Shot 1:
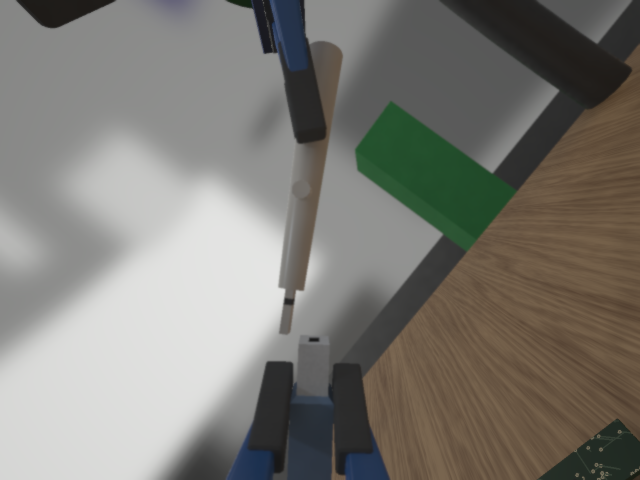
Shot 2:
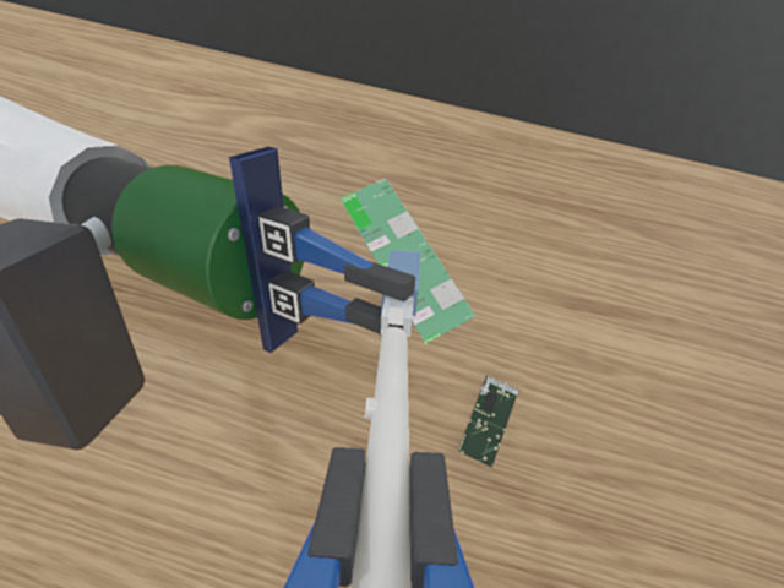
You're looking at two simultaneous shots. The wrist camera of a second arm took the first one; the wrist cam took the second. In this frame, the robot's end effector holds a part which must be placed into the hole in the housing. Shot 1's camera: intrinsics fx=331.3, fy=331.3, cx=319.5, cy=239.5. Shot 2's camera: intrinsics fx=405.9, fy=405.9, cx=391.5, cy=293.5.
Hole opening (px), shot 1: (314, 339)
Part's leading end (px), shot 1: (284, 333)
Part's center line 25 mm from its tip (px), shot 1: (297, 244)
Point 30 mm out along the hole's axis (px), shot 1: (317, 231)
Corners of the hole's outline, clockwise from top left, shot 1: (309, 337), (319, 337), (319, 342), (308, 341)
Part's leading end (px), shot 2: (395, 310)
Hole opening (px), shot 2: (396, 326)
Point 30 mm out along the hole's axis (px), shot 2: (387, 391)
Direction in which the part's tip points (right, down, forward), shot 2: [0.04, -0.63, 0.77]
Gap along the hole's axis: 1.6 mm
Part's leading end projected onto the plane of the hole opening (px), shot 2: (396, 307)
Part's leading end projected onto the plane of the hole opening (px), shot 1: (284, 339)

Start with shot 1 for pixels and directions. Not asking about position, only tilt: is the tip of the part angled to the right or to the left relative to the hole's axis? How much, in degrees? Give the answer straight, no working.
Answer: 6 degrees left

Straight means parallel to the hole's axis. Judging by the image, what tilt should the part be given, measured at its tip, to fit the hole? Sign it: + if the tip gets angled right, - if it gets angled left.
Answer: 6°

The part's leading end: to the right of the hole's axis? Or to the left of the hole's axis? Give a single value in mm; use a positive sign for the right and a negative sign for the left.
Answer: -8.2

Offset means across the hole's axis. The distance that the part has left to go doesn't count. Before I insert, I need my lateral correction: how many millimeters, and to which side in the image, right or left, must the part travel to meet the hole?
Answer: 8.2 mm, right

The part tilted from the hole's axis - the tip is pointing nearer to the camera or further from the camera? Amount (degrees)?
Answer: 3 degrees nearer

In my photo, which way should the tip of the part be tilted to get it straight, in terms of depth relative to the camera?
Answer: Away from the camera

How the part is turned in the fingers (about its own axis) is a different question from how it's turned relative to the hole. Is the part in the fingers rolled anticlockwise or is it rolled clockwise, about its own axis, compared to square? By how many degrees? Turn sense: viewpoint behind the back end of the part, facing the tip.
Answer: 6 degrees clockwise

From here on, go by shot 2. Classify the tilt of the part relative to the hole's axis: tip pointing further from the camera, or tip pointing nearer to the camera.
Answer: Nearer

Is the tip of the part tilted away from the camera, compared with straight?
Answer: No
